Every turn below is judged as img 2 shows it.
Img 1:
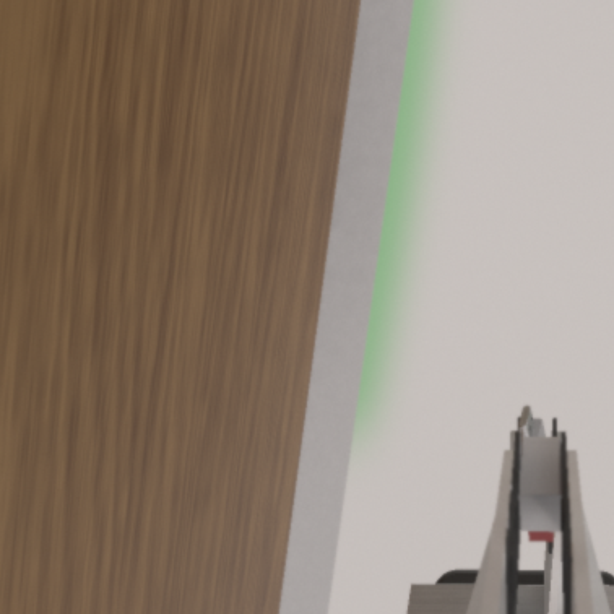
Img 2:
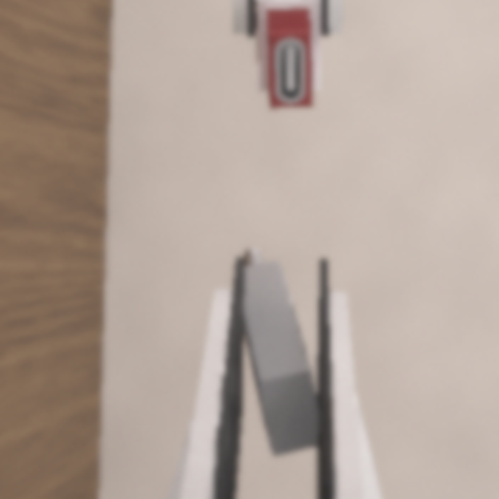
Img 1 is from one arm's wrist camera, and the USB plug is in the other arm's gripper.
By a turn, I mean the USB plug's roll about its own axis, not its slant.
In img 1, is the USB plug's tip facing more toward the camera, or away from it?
toward

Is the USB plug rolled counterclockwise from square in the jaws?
yes
